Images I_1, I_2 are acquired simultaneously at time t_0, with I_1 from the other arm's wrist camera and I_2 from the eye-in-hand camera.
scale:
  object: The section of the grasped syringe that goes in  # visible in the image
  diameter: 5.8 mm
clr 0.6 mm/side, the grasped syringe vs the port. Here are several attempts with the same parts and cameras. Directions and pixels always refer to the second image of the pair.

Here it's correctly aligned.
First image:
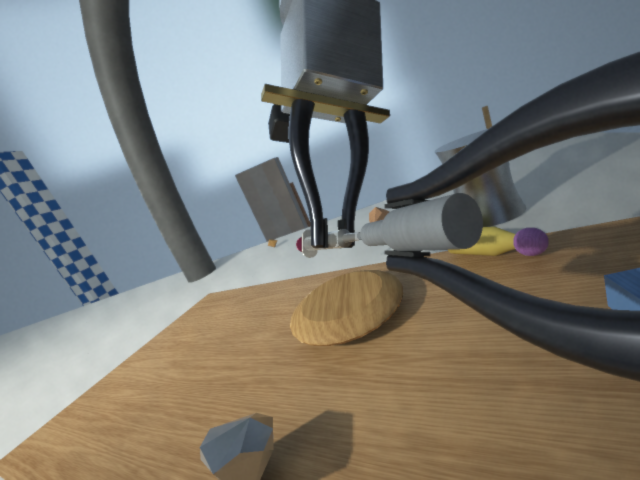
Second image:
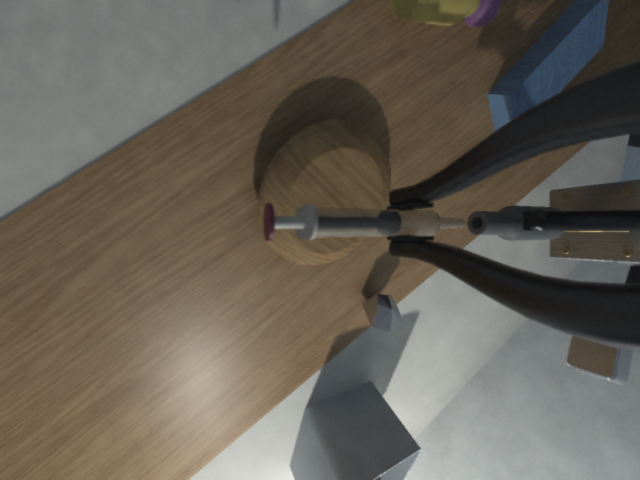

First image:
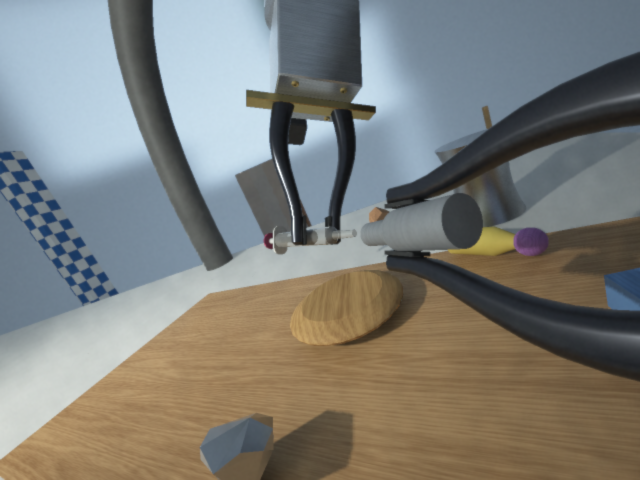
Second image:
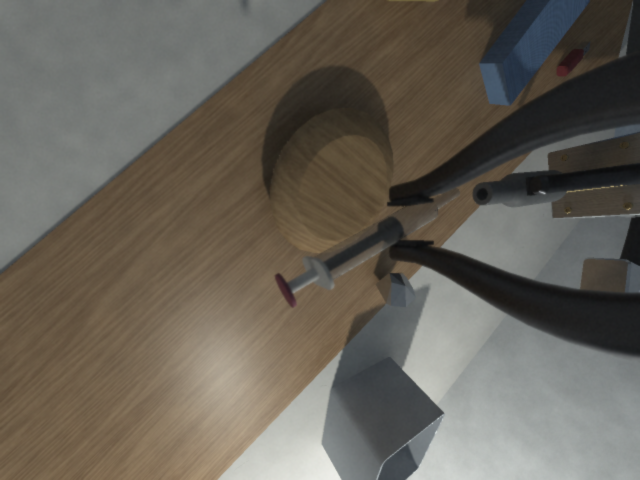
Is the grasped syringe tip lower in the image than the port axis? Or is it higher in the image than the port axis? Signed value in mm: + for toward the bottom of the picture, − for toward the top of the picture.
-3

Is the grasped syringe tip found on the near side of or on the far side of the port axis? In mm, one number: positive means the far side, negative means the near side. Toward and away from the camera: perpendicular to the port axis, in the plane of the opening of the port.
-2

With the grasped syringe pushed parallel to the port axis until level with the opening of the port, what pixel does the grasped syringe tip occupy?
[485, 188]

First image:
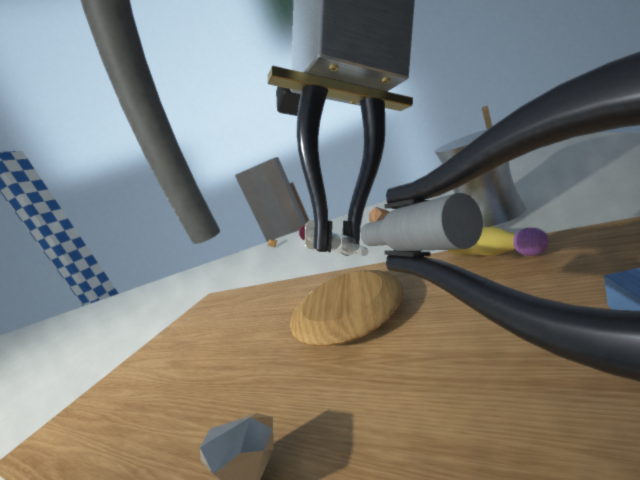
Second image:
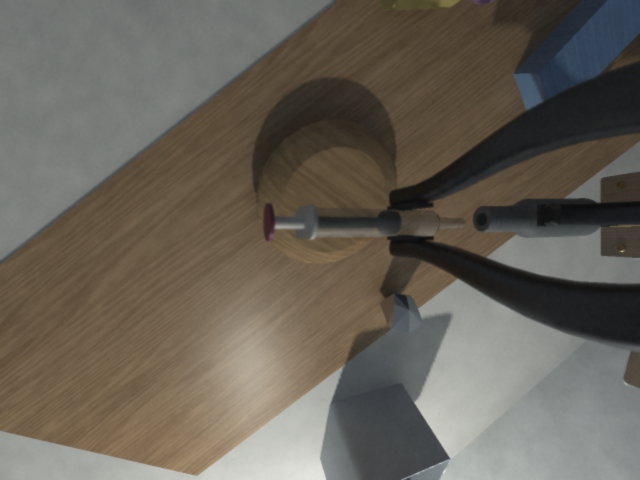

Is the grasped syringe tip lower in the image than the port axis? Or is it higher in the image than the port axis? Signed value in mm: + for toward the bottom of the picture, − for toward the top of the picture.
+2

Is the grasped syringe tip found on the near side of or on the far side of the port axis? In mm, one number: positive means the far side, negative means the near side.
+9

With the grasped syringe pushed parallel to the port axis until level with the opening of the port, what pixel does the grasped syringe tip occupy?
[468, 222]

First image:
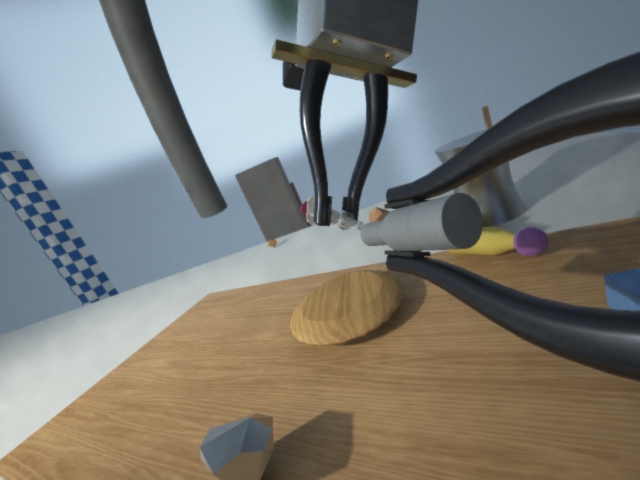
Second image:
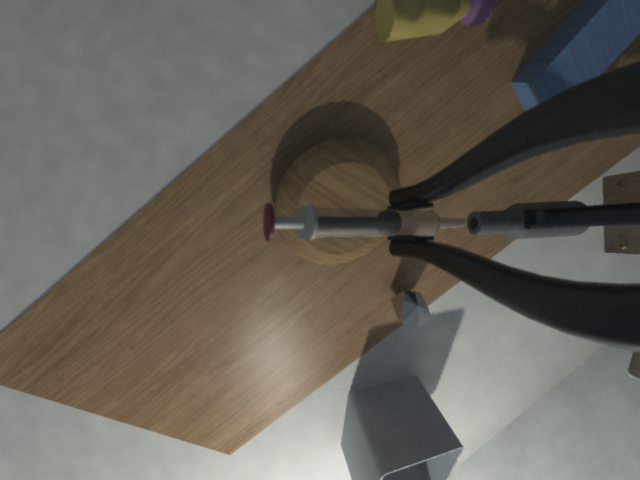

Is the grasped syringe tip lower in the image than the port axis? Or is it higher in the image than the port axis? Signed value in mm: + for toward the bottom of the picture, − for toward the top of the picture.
-1

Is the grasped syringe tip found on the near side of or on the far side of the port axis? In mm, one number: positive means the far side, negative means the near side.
-6

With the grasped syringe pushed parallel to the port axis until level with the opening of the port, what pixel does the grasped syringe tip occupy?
[480, 222]

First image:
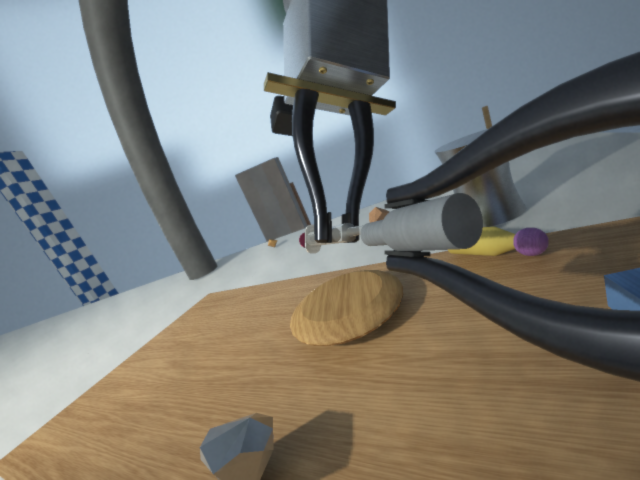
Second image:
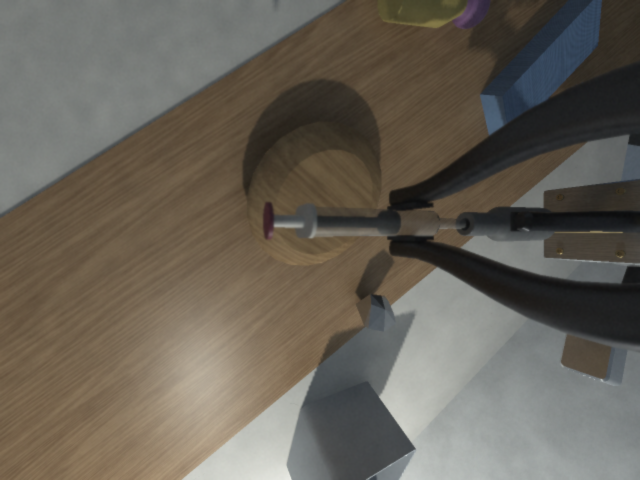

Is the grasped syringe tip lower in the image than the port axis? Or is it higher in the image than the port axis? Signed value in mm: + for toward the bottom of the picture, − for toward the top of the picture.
0

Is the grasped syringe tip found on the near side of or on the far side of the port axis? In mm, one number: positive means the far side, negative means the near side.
-3

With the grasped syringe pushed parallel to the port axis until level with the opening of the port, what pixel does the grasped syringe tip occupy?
[469, 223]

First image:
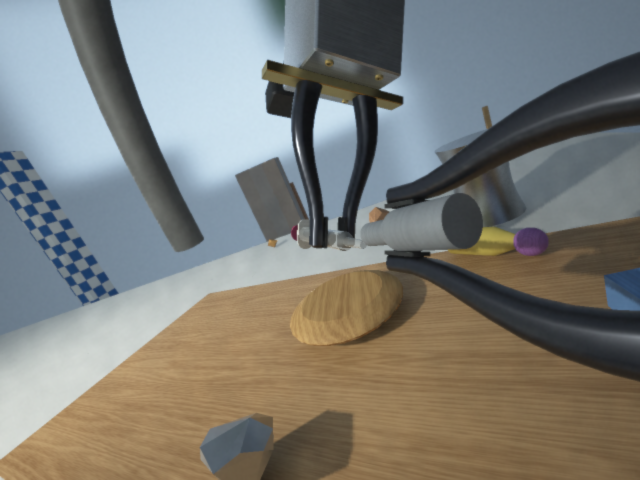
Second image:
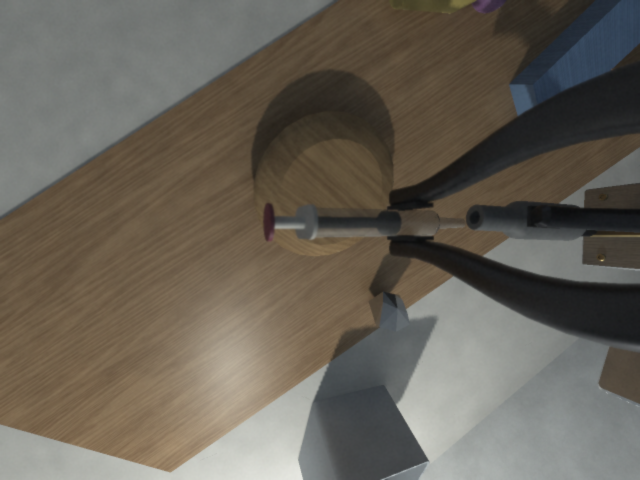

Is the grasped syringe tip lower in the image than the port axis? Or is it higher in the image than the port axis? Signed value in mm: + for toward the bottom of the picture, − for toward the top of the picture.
+3

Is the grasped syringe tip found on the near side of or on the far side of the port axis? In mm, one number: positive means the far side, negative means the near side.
+5

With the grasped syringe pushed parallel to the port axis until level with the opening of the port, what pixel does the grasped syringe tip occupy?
[466, 223]
